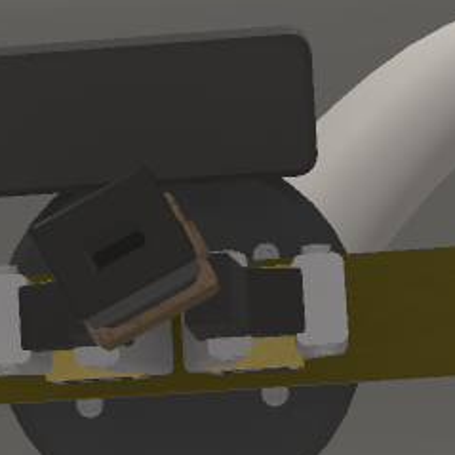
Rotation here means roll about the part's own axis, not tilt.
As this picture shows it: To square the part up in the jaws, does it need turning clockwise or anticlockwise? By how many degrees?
clockwise, 25°
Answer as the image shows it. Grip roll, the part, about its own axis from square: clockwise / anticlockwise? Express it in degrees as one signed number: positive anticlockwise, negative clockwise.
25
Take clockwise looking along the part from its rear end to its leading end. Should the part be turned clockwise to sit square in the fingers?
no
